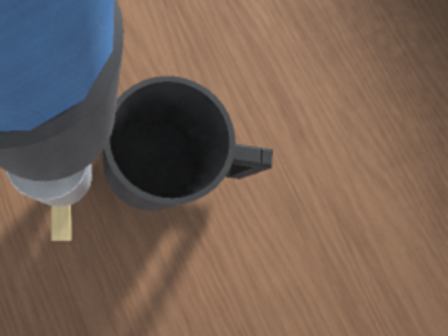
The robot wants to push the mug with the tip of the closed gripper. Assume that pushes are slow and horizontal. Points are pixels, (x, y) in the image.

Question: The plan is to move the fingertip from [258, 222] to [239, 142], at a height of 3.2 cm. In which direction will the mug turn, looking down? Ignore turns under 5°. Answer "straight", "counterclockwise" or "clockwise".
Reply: counterclockwise
